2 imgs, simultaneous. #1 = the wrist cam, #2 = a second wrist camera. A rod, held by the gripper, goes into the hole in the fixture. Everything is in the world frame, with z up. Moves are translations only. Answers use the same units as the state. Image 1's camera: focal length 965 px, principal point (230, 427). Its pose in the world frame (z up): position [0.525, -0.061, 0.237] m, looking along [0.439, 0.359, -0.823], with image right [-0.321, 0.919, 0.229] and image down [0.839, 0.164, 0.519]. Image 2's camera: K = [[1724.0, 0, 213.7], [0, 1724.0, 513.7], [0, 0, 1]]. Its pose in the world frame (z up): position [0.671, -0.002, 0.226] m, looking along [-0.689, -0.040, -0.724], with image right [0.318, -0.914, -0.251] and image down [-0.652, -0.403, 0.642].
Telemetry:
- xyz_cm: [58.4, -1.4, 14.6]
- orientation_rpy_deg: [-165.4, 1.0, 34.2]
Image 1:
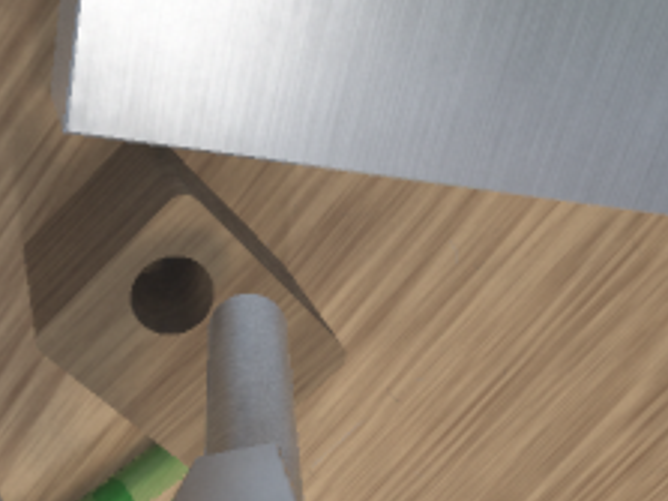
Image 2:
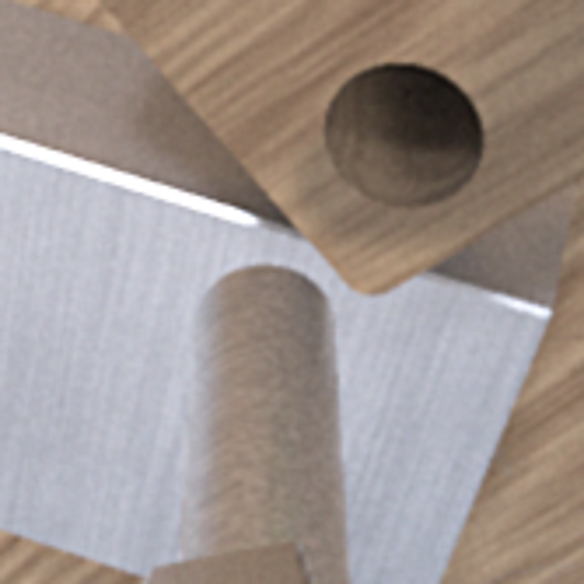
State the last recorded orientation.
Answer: [-165.4, 1.0, 34.2]
